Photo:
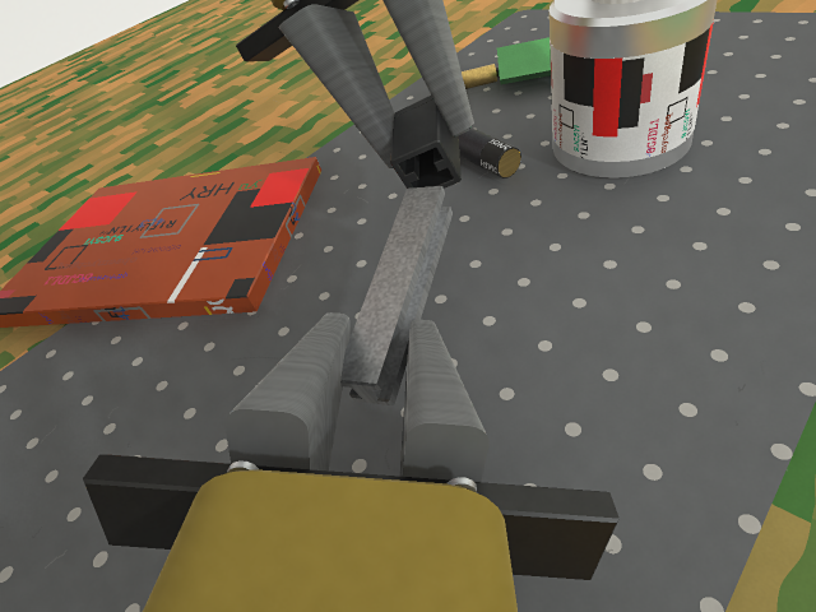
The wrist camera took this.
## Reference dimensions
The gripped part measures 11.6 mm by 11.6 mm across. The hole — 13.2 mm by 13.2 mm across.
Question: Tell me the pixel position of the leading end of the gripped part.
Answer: (430, 199)

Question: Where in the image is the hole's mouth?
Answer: (426, 172)

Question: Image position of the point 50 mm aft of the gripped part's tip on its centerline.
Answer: (383, 337)

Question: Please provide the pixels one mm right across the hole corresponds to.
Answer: 3.1

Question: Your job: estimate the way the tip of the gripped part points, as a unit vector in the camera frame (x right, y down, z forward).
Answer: [0.27, -0.82, 0.50]

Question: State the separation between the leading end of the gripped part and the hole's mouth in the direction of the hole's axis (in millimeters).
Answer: 11 mm

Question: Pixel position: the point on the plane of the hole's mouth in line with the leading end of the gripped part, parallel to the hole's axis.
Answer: (430, 178)

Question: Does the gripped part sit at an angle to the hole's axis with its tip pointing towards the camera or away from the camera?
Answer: towards

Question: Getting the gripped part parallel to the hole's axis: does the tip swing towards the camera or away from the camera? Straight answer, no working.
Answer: away

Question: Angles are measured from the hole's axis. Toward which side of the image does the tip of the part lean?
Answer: Right

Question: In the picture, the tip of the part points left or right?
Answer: right

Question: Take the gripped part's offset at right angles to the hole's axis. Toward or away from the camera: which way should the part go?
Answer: Toward the camera

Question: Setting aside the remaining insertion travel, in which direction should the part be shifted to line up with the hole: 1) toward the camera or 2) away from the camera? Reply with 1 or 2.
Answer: 1

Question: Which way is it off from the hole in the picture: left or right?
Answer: Right

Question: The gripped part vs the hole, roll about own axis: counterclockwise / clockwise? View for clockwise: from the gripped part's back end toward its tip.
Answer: clockwise

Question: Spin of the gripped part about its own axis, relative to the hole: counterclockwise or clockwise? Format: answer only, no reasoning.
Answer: clockwise

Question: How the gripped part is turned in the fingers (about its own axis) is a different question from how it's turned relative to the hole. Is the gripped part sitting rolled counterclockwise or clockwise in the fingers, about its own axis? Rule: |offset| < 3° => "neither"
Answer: counterclockwise

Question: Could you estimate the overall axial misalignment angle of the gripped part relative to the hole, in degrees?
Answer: 15.9°
